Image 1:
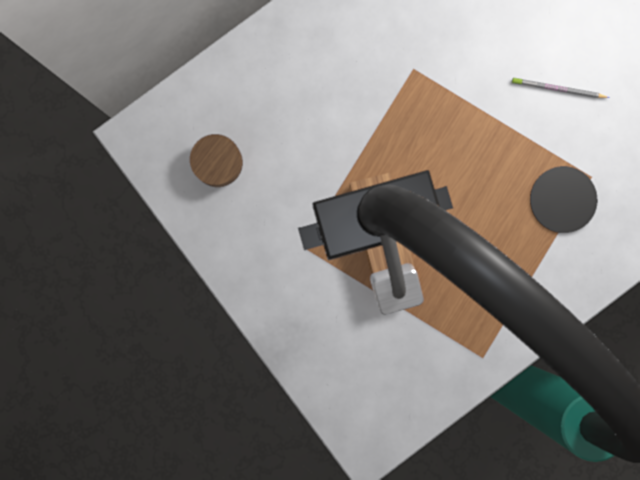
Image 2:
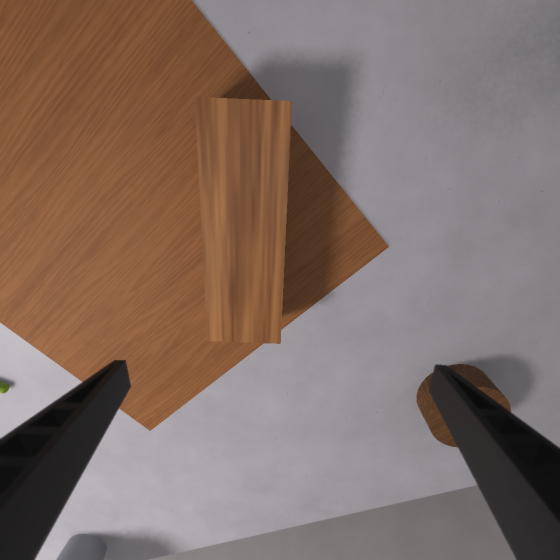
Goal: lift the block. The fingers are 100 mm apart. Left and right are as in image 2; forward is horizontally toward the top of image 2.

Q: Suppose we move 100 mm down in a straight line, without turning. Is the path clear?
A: Yes.
